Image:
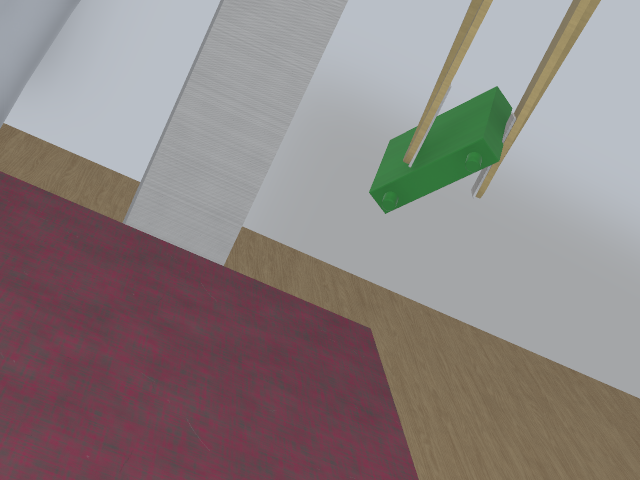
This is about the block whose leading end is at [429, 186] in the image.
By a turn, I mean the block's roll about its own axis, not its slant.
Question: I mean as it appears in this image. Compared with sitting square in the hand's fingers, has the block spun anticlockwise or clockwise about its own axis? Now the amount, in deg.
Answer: 32 degrees clockwise

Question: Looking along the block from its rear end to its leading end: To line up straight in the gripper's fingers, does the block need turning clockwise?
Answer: Yes

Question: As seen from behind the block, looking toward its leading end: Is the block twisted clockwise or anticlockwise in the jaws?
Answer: Anticlockwise
